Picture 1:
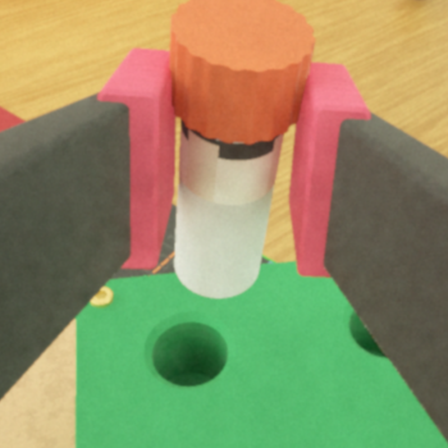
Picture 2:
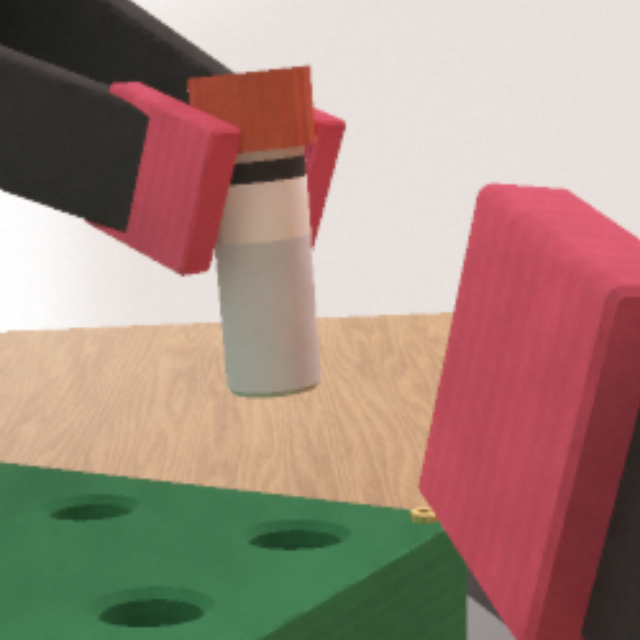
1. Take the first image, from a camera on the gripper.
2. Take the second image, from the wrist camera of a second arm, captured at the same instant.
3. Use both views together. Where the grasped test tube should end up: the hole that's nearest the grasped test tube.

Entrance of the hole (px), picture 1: (190, 348)
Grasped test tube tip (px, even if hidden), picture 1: (217, 267)
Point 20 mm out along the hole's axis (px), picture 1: (190, 289)
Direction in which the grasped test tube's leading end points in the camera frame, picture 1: [-0.16, 0.69, 0.70]
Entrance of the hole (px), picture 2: (294, 534)
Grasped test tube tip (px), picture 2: (274, 388)
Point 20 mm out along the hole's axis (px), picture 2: (291, 418)
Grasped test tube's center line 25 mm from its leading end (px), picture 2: (262, 236)
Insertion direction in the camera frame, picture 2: [0.06, 0.97, 0.22]
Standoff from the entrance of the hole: 25.9 mm
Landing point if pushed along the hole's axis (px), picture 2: (278, 541)
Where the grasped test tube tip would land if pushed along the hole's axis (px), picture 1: (213, 346)

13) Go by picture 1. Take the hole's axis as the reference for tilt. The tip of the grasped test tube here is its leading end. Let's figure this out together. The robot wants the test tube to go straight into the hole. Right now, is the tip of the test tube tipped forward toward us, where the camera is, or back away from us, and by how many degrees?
Back away from us, 2 degrees.

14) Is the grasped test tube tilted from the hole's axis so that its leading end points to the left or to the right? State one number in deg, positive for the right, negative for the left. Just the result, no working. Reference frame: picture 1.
-3

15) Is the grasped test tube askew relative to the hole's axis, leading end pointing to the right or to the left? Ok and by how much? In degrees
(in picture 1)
3° left
